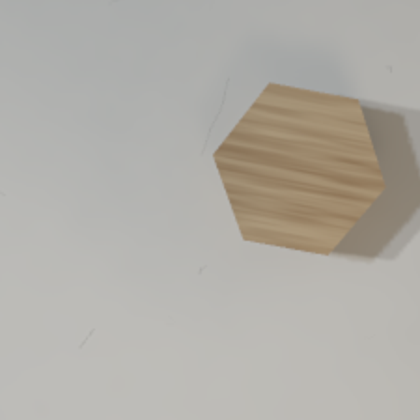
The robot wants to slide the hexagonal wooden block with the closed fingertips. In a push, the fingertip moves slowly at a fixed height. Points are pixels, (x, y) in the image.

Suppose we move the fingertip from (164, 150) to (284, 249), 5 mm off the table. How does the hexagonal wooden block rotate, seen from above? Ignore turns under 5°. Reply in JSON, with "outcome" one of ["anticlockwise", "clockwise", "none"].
{"outcome": "anticlockwise"}
